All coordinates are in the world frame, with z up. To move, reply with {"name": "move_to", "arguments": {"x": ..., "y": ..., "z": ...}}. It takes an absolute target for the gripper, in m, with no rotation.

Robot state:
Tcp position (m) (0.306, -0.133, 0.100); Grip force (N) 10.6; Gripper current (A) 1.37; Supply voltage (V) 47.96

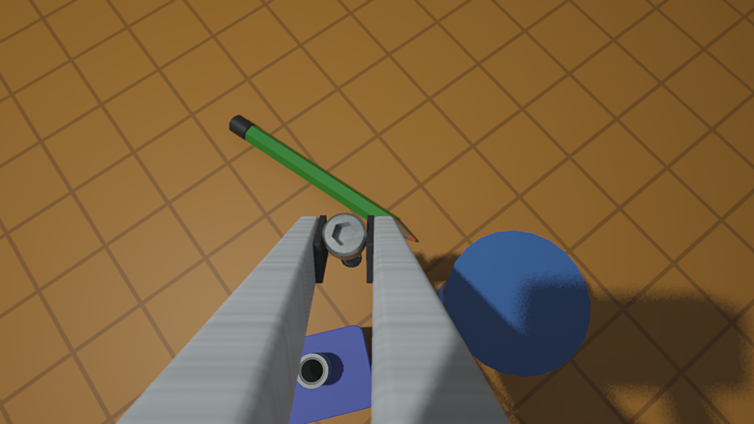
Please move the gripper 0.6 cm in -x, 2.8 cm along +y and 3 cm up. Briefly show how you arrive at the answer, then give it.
Now at (0.306, -0.133, 0.100)
Move by (-0.006, 0.028, 0.030)
x: 0.306 - 0.006 = 0.300
y: -0.133 + 0.028 = -0.105
z: 0.100 + 0.030 = 0.130
So: {"name": "move_to", "arguments": {"x": 0.300, "y": -0.105, "z": 0.130}}
